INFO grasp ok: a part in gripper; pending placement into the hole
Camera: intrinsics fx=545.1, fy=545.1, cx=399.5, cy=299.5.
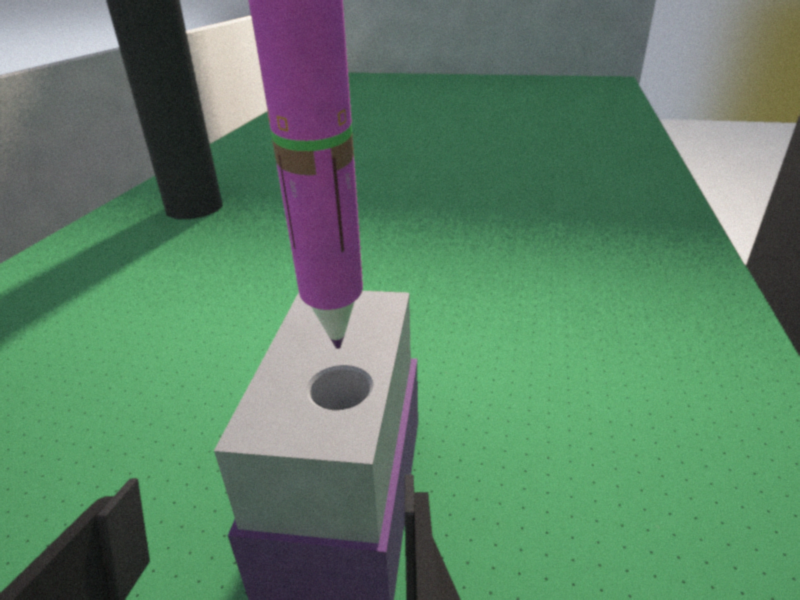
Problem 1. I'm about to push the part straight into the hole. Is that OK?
Not yet. Swing the part's top 8° away from the viewer, pivoting on its leading end. Shift the part 0.9 mm to the left and 4.2 mm away from the viewer. Then push it straight in.
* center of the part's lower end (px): x=338, y=347
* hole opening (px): x=339, y=386
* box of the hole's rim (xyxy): [309, 367, 370, 407]
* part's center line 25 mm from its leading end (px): x=330, y=285
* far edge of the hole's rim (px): x=337, y=367
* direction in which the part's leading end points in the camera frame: [0.01, 0.75, 0.66]
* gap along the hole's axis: 19.9 mm
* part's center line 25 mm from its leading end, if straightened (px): x=330, y=278
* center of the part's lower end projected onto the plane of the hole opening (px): x=343, y=394
